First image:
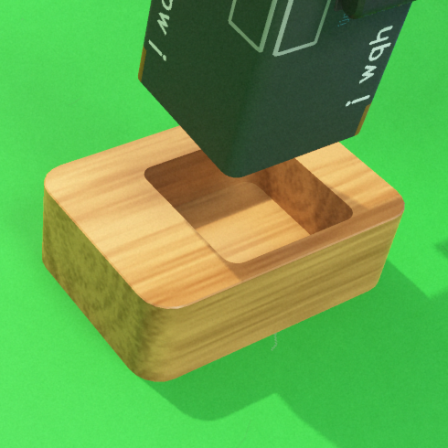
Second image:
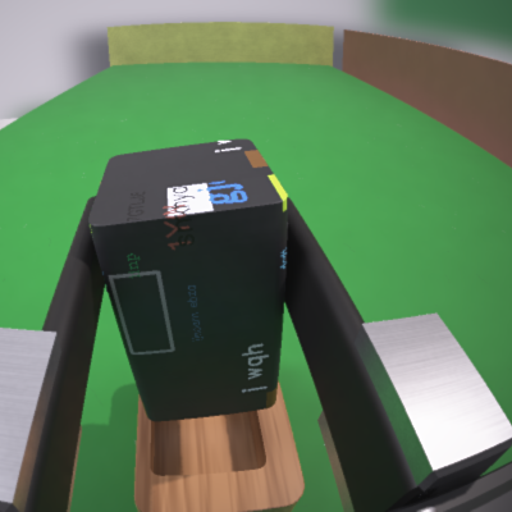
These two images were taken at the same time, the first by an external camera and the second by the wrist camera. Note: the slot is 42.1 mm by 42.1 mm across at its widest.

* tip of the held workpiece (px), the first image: (248,102)
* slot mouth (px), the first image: (247,192)
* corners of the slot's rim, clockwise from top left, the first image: (138,171), (261,128), (359,214), (232,267)
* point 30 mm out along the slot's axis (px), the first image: (268,97)
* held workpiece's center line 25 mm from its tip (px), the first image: (274,14)
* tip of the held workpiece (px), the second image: (206,367)
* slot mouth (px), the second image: (205,426)
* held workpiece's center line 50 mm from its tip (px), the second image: (192,248)
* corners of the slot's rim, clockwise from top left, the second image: (151,386), (251,381), (268,467), (150,476)
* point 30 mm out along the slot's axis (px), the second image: (208,381)
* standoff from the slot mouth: 30.2 mm
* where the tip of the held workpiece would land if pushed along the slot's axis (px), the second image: (204,413)
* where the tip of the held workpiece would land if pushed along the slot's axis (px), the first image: (229,199)
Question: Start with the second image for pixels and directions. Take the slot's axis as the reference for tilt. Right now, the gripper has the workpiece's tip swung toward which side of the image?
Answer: Right
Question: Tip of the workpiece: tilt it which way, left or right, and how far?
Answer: 5° to the left
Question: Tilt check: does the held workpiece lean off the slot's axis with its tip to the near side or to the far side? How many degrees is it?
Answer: far side, 1 deg
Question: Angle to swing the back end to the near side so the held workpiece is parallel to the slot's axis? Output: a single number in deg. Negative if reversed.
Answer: -1
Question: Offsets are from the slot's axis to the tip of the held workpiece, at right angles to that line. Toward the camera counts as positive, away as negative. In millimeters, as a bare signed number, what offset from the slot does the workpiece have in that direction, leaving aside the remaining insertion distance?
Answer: -6.1
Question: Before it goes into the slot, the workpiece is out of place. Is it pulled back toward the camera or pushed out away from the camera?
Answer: Pushed out
